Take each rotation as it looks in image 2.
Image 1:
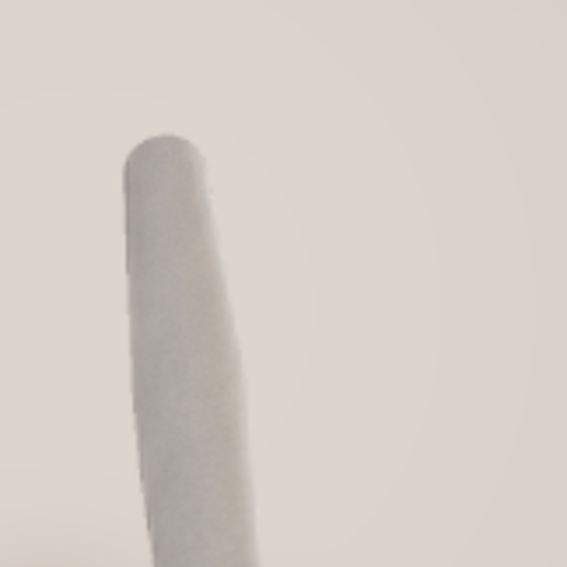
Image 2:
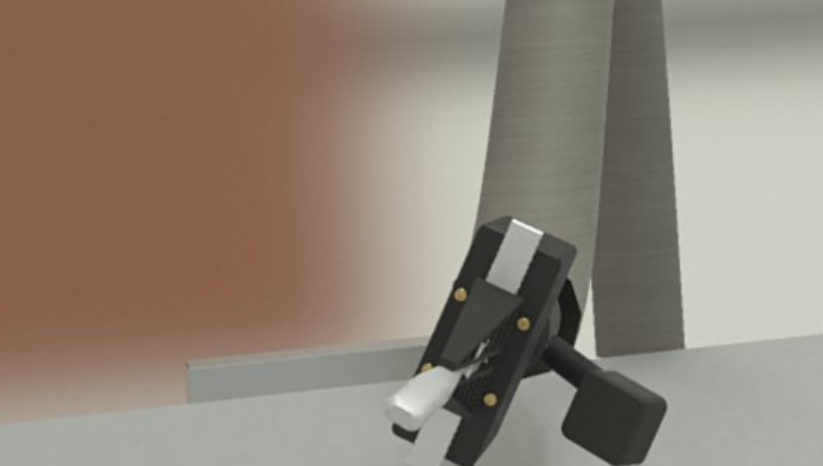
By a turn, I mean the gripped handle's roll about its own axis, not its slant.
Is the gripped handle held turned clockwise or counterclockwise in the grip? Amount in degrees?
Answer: Clockwise, 5.1 degrees

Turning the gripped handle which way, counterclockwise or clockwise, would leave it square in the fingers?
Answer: Counterclockwise

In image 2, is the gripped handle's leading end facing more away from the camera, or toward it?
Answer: Toward
